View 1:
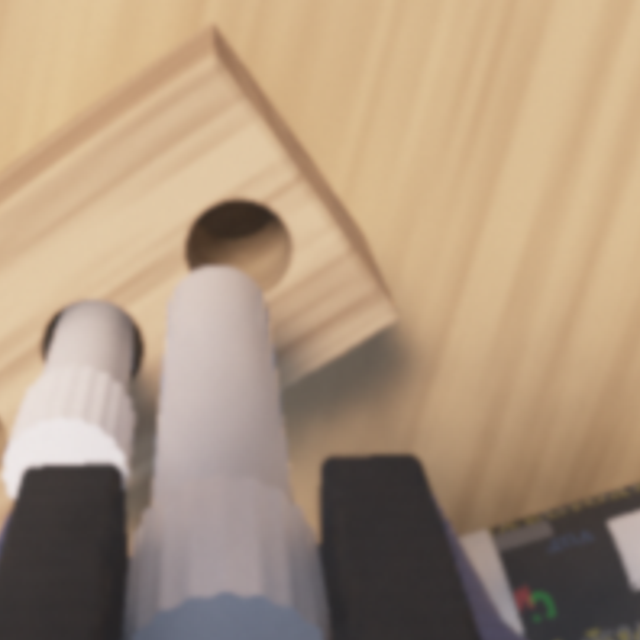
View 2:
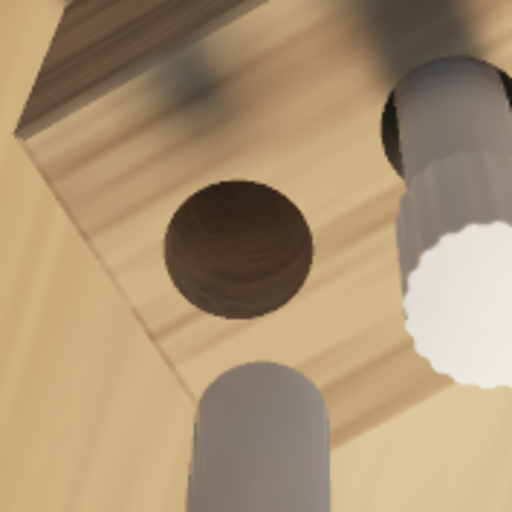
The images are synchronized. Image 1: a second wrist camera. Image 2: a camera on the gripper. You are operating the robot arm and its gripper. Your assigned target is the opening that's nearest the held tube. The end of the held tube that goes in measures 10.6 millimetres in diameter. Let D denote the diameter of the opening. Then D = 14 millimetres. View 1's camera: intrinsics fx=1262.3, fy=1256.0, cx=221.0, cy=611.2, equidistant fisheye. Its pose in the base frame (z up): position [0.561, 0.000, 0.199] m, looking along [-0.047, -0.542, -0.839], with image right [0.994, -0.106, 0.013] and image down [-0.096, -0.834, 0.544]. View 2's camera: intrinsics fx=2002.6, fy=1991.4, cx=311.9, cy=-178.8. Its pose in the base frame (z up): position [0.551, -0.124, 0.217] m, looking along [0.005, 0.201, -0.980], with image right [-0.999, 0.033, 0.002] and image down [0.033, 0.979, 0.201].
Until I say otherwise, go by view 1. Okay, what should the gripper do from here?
Shift the held tube 2.9 mm to the right and 1.7 mm away from the viewer. Then push it straight in.
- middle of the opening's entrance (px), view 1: (238, 250)
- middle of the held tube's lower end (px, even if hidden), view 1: (217, 310)
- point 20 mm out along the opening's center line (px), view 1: (243, 299)
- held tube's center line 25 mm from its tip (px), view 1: (220, 402)
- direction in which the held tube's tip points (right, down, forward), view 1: [-0.01, -0.55, 0.84]
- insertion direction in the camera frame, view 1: [-0.01, -0.54, 0.84]
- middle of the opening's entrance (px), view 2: (238, 250)
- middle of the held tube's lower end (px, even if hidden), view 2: (262, 416)
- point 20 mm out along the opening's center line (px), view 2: (230, 348)
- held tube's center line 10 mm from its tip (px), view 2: (259, 482)
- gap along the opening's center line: 28.3 mm
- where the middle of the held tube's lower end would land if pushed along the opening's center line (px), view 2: (269, 268)
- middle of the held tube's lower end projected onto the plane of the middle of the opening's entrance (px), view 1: (215, 238)
